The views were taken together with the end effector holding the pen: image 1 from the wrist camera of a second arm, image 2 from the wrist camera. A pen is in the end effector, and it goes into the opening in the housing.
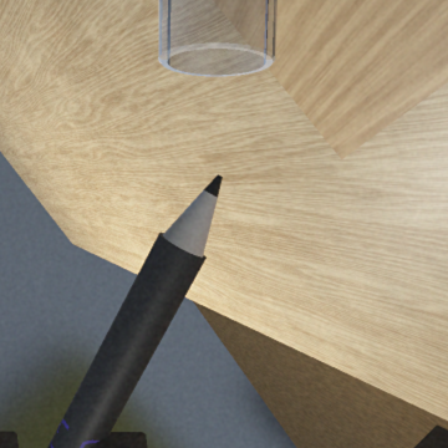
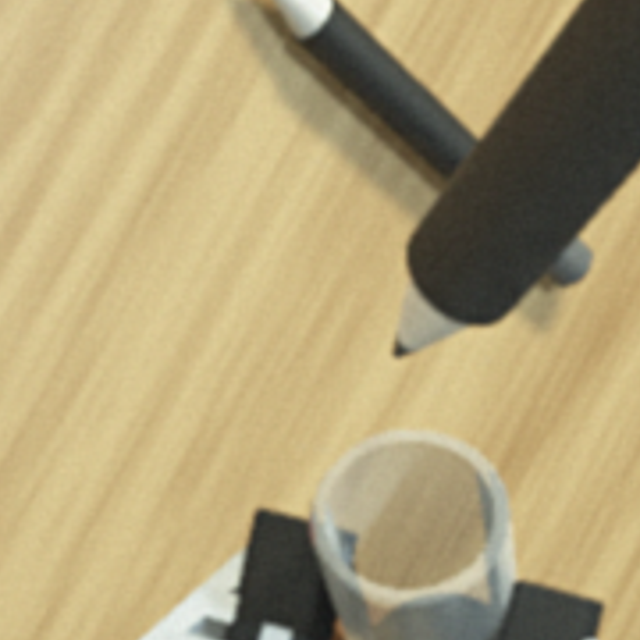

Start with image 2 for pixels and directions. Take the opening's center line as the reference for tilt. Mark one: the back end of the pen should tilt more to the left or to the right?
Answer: left

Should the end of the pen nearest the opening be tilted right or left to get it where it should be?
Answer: right

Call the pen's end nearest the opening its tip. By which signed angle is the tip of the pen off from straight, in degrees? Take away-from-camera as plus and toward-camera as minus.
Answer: +8°

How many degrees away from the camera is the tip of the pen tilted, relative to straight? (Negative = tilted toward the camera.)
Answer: 8°

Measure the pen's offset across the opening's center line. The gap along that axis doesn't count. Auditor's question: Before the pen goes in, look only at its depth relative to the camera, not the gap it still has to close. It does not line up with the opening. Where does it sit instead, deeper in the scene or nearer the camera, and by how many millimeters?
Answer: Deeper in the scene, 6 mm

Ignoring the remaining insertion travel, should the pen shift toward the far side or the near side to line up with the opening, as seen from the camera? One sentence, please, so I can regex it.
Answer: It should shift toward the near side.

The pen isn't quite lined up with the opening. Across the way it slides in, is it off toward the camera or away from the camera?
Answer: away

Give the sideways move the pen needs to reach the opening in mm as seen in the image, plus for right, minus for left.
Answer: -2 mm

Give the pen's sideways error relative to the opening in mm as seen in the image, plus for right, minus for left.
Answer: +2 mm

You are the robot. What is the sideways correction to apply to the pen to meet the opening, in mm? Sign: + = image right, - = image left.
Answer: -2 mm
